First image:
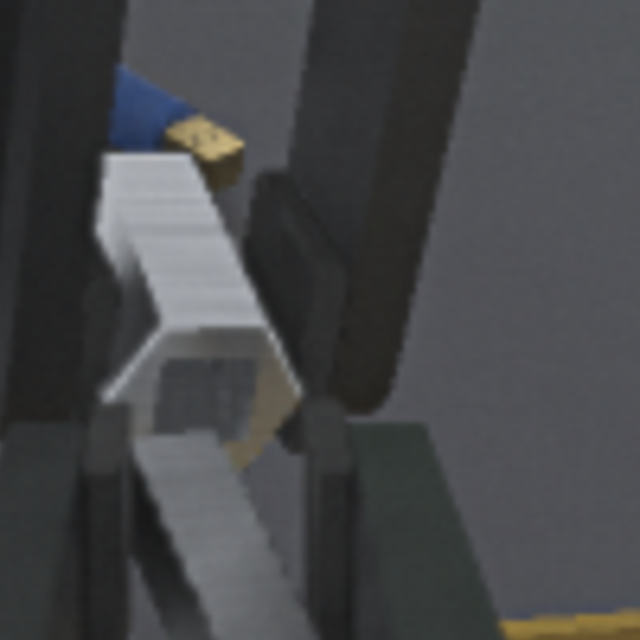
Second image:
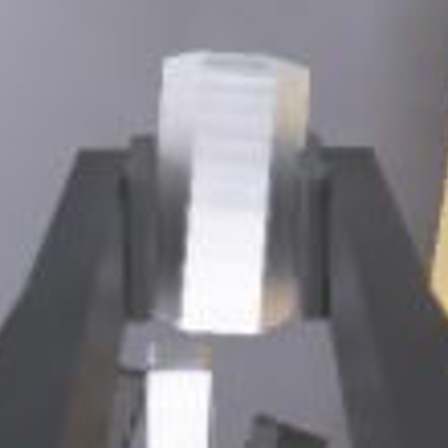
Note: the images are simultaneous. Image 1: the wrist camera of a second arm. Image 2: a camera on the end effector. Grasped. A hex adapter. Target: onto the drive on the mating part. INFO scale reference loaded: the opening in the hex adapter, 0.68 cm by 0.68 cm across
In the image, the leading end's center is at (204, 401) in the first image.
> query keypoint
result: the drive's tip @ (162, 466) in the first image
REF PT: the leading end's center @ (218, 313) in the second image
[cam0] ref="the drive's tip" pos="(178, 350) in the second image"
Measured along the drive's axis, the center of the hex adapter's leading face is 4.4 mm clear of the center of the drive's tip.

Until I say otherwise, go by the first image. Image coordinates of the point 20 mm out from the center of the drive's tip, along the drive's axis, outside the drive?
(84, 297)

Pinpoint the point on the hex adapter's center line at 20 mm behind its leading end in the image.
(145, 251)

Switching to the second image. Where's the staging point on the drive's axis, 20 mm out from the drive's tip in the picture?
(175, 150)

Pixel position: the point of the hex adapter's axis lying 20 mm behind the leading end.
(234, 107)

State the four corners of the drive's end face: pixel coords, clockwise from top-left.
(153, 340), (206, 340), (205, 361), (150, 361)

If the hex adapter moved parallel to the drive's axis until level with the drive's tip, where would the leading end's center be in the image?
(219, 357)

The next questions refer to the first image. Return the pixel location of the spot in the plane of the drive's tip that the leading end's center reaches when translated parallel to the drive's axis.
(224, 440)

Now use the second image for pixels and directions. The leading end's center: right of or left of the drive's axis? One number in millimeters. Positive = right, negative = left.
3.9

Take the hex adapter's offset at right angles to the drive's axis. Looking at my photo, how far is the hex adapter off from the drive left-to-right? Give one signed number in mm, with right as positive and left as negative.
+3.9 mm

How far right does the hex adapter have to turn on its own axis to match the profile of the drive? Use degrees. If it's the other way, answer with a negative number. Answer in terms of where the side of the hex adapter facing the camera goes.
-1

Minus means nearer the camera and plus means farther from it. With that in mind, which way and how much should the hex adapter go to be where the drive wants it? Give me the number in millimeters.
+1.8 mm

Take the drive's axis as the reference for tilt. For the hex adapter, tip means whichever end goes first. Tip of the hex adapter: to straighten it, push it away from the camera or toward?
Away

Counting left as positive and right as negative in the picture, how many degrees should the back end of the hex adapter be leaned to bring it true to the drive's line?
5°

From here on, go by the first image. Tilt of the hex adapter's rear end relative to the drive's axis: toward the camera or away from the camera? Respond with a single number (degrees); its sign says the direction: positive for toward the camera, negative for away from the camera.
-5

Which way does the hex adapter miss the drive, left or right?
right

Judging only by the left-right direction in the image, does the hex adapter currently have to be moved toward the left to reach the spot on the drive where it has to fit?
Yes
